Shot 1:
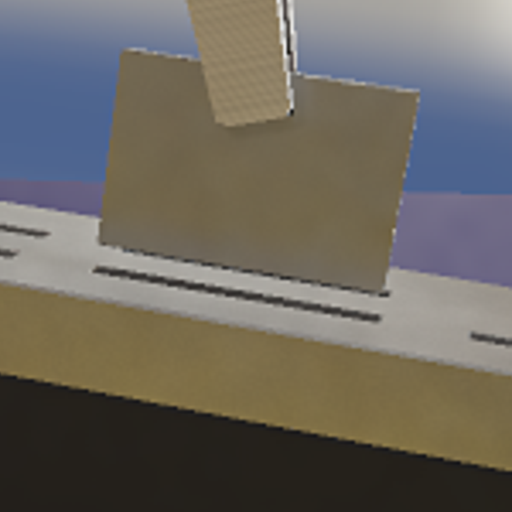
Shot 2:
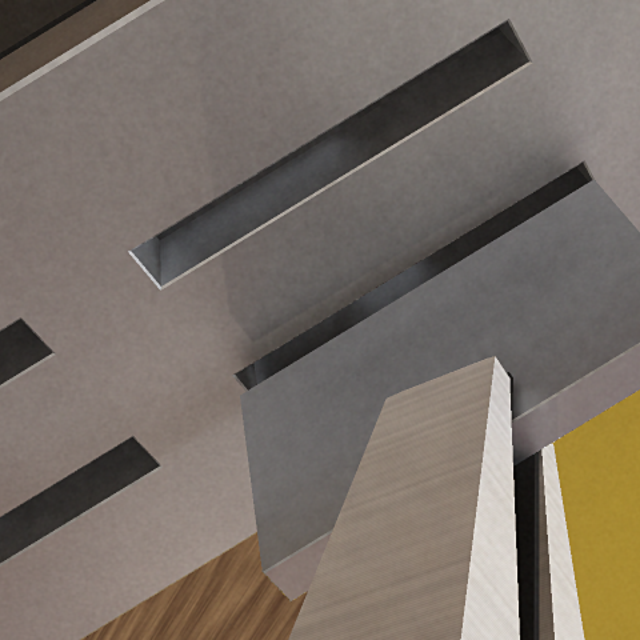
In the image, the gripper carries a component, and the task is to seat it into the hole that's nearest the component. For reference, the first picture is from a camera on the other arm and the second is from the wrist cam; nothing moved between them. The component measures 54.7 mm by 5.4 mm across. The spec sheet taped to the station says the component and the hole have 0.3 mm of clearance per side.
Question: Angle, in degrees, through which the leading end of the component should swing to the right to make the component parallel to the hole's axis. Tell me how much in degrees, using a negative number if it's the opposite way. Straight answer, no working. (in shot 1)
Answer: 0.1
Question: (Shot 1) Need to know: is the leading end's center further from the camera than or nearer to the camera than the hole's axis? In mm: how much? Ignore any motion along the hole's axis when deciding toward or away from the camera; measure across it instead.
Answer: Further, 0.3 mm
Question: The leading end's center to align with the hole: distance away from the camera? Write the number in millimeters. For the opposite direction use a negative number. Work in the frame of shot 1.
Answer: -0.3
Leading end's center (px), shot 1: (239, 266)
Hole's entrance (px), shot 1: (235, 293)
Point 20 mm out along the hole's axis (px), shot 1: (251, 189)
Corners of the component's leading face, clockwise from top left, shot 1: (97, 244), (104, 239), (385, 288), (383, 294)
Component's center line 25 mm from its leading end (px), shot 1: (259, 134)
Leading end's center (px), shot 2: (426, 301)
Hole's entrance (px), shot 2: (420, 285)
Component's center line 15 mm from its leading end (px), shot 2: (450, 356)
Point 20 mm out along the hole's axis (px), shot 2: (451, 358)
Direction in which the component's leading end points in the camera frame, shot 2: [-0.28, -0.47, 0.84]
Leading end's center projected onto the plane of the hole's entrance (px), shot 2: (418, 284)
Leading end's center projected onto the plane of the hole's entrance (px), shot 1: (235, 293)
